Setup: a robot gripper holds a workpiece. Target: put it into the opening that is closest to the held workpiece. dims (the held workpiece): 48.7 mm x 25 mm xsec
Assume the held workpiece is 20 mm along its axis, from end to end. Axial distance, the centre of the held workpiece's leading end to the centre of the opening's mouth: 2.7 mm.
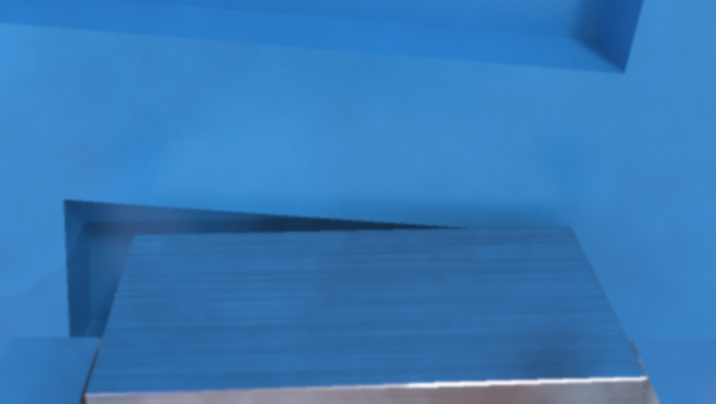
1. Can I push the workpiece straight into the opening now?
Not yet. Roll the workpiece 5 degrees clockwise, as seen from its back end. Shift the workpiece 9.3 mm left and 0.8 mm away from the camera. Then slide it straight in.
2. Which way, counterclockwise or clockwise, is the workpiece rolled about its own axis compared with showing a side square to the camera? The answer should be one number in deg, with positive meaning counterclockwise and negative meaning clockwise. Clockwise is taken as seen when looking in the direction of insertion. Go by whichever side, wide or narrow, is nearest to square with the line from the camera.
-5
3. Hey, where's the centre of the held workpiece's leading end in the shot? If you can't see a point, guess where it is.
(353, 316)
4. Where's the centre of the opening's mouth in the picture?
(275, 303)
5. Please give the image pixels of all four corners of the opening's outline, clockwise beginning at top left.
(63, 199), (497, 230), (462, 395), (71, 371)
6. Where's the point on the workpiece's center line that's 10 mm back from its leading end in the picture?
(359, 389)
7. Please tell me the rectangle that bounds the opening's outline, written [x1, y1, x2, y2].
[63, 199, 497, 395]
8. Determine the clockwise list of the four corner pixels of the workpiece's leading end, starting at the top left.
(134, 234), (571, 225), (546, 389), (152, 400)
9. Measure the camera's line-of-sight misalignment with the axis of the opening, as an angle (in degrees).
44 degrees
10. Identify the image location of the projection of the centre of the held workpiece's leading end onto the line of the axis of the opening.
(274, 320)
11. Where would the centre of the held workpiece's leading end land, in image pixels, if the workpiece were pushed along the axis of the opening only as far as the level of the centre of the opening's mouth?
(352, 299)
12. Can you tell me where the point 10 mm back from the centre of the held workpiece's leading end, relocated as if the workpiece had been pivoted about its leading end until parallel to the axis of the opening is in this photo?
(356, 389)
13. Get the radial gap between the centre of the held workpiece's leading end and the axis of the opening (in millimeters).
9.3 mm
